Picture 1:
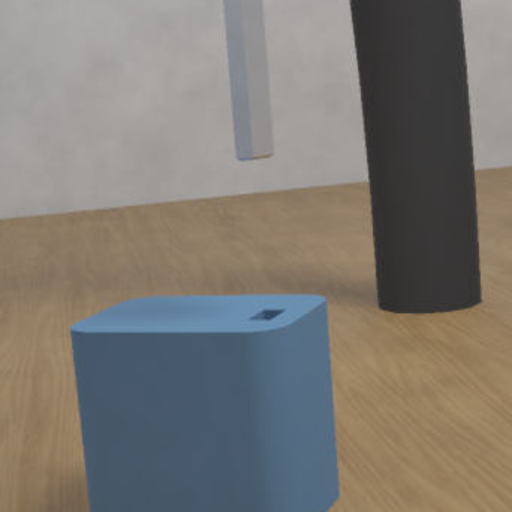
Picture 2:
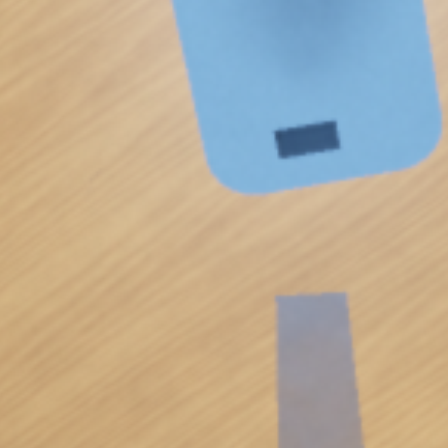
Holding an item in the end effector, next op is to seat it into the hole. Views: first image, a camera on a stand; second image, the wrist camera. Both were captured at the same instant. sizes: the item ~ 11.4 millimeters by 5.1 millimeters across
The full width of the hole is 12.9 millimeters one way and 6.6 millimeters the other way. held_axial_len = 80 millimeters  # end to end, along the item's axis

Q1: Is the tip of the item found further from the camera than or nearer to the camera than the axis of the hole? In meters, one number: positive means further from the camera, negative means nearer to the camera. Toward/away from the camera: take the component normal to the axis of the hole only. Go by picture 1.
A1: 0.000

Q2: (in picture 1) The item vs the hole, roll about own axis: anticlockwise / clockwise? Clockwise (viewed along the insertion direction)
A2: clockwise
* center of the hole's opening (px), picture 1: (267, 314)
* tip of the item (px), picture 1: (255, 159)
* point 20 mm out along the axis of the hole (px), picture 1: (261, 241)
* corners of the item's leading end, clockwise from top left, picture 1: (240, 161), (258, 158), (270, 157), (252, 160)
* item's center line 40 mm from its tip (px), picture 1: (243, 3)
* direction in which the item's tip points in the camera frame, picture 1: [0.10, 0.98, 0.16]
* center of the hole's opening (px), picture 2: (307, 139)
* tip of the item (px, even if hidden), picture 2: (311, 304)
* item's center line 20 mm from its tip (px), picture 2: (318, 415)
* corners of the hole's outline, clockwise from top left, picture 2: (273, 130), (335, 119), (340, 148), (279, 159)
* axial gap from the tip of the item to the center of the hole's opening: 0.042 m
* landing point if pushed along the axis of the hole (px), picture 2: (308, 139)
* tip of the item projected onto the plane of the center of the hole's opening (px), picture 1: (267, 314)
